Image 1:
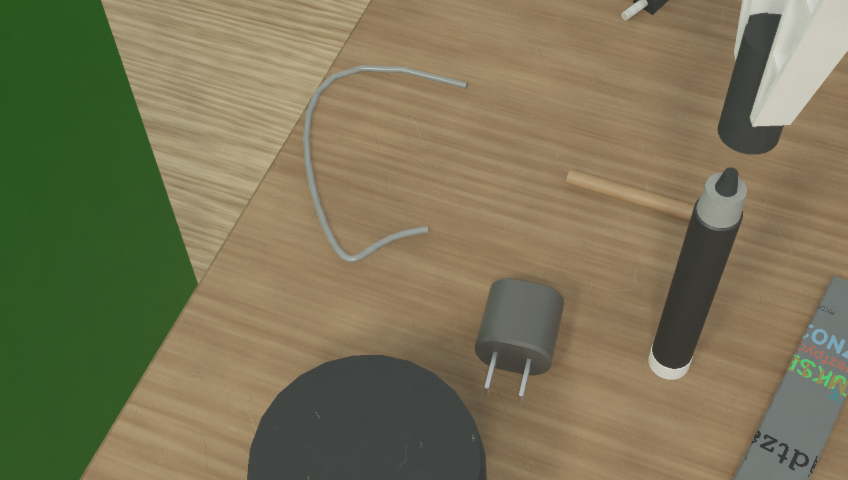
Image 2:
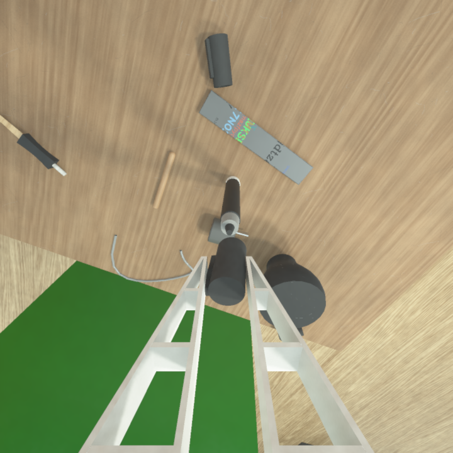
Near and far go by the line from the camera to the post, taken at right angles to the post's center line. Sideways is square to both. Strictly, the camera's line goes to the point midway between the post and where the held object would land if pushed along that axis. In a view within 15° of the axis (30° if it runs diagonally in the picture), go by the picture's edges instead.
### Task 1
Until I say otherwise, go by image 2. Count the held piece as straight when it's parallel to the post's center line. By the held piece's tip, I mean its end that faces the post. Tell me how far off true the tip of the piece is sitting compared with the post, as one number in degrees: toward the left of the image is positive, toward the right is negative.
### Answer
-3°
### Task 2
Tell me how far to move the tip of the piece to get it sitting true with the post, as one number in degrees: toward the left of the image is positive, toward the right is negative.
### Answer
3°
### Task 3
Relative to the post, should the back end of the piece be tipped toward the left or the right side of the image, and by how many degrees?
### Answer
Toward the right side, 3 degrees
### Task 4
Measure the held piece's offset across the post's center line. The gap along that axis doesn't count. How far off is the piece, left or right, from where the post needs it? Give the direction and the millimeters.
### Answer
2 mm right
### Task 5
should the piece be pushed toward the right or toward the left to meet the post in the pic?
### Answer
toward the left
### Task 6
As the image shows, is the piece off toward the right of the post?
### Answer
Yes
